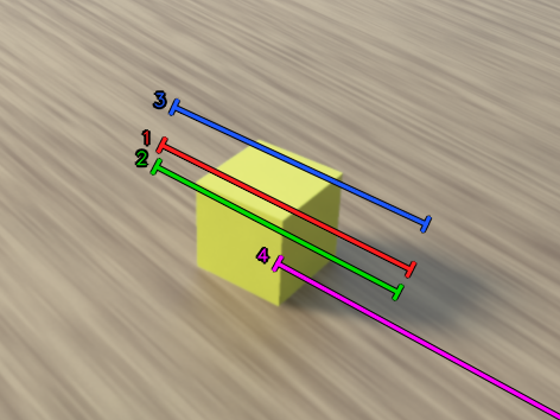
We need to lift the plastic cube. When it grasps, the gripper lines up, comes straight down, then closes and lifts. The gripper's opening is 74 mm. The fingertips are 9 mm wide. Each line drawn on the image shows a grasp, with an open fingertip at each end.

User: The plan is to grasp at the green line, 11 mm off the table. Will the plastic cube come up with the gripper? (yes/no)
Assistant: yes
